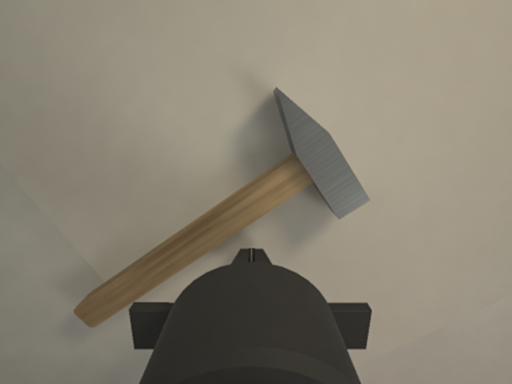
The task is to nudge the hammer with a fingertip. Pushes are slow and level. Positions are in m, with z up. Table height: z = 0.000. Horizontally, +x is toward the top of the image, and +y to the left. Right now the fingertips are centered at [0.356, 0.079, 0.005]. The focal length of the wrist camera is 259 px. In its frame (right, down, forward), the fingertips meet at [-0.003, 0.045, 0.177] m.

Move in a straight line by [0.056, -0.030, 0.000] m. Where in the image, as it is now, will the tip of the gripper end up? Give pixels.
[299, 176]

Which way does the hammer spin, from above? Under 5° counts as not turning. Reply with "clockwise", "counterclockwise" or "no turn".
clockwise

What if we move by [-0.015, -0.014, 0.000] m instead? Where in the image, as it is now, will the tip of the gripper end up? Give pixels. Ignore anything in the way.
[271, 276]

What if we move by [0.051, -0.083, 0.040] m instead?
[422, 202]

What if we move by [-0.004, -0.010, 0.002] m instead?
[266, 263]

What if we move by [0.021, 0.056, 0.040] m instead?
[140, 261]
